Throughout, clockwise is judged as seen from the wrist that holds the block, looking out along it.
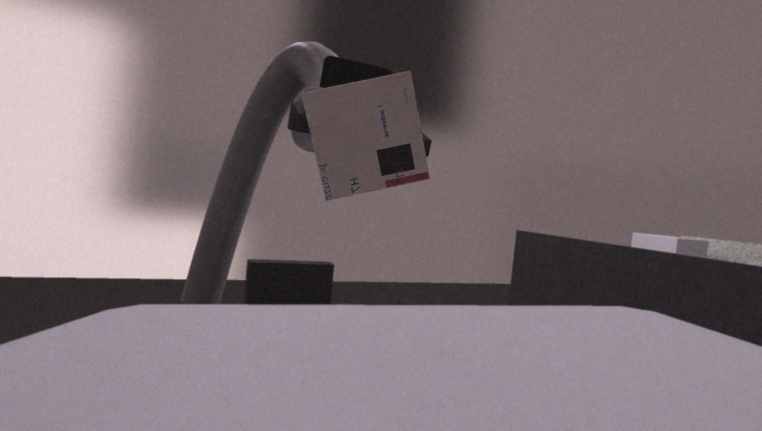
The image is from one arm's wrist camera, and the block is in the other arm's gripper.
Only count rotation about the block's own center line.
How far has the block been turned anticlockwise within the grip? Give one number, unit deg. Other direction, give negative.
-23
